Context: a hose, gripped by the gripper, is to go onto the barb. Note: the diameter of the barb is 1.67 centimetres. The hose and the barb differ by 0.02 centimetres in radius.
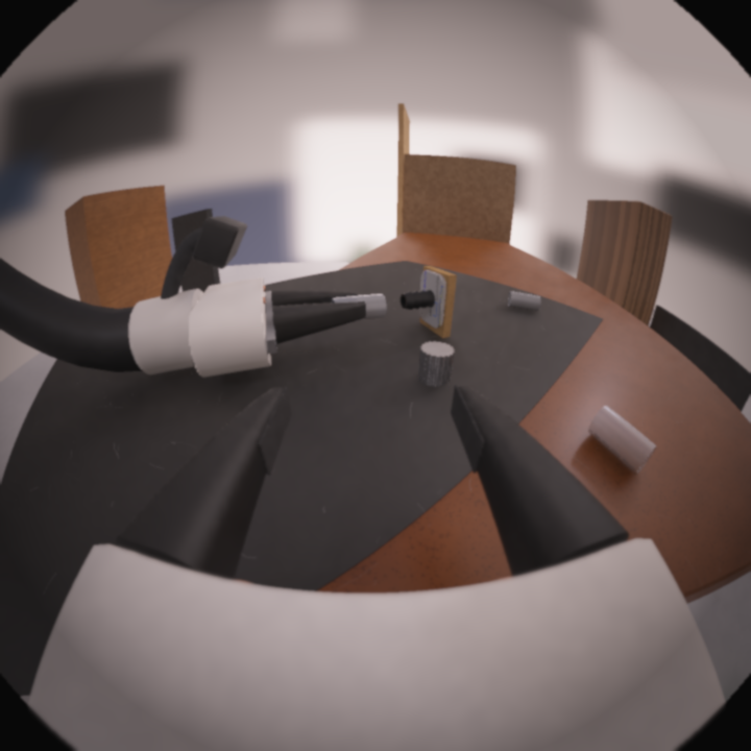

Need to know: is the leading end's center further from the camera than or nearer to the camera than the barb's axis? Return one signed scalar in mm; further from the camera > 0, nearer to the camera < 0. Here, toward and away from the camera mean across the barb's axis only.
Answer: 1
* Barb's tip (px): [403, 301]
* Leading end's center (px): [382, 305]
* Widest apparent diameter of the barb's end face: 15 px
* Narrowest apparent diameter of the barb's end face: 7 px
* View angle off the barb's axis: 63 degrees
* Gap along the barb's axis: 20 mm
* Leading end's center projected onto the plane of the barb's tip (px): [403, 303]
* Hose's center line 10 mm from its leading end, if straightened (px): [371, 307]
